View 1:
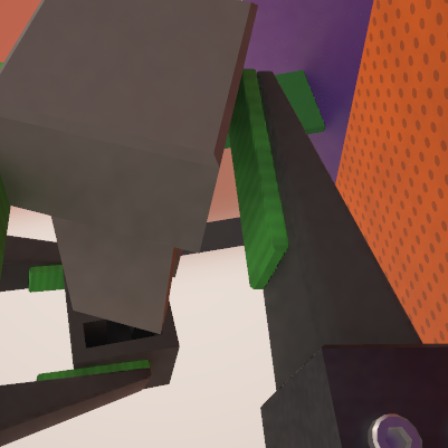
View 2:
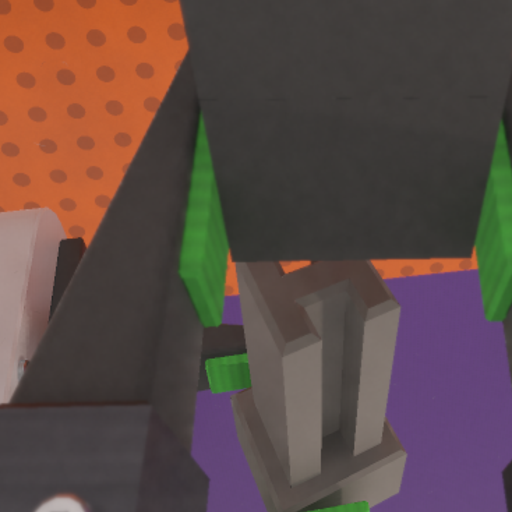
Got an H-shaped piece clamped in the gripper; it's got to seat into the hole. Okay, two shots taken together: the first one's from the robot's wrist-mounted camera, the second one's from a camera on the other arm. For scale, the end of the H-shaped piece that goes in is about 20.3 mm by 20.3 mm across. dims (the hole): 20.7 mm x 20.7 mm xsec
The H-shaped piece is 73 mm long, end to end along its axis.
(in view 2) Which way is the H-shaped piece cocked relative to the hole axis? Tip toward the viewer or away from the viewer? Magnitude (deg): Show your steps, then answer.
Tip at (315, 277)
50 mm back along its center line: (316, 420)
If it were straight, that would be at (323, 415)
The difference has a component of 5.0 px toward the viewer
At about 4.58 px/mm, that's 5.0 / 4.58 = 1.1 mm
Its tail end leans asin(1.1 / 50) = 1° that way, so its tip points away from the viewer
Final answer: 1° away
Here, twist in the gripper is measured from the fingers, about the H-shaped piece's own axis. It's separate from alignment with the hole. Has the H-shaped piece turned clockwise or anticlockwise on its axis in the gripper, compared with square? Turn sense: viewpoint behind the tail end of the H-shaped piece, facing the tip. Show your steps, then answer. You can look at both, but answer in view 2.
Across its tip, its midline runs from (263, 298) to (364, 258)
Square in the fingers, that would run from (259, 285) to (369, 270)
So it's rolled about 16° clockwise
Final answer: clockwise
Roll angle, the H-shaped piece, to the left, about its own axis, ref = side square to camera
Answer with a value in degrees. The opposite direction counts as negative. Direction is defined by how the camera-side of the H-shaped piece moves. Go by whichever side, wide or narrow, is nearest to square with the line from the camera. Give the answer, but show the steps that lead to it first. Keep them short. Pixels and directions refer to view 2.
Across its tip, its midline runs from (263, 298) to (364, 258)
Square to the camera, that would run from (259, 278) to (370, 276)
So it's rolled about 25° to the right
Final answer: -25
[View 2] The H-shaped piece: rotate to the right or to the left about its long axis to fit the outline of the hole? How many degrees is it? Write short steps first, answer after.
Across its tip, its midline runs from (263, 298) to (364, 258)
Matched to the hole, that would run from (259, 277) to (370, 277)
So it's rolled about 26° to the right
Final answer: 26° left
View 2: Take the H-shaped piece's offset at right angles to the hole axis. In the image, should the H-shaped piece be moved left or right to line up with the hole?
Right
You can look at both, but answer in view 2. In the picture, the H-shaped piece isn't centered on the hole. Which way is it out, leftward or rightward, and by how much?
Leftward, 5.4 mm
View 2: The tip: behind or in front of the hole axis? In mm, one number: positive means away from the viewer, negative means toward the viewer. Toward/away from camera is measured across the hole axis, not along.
1.7
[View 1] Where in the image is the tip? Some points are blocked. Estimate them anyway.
(129, 282)
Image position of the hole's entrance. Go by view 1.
(118, 304)
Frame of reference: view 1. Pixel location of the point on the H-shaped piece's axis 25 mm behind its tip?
(129, 232)
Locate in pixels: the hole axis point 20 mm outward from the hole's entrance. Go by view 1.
(118, 272)
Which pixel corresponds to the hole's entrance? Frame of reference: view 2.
(349, 176)
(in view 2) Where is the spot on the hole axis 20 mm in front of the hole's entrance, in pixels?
(349, 266)
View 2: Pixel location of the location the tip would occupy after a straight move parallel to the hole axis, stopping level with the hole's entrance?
(309, 168)
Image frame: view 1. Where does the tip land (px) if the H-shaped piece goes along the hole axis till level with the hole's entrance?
(127, 322)
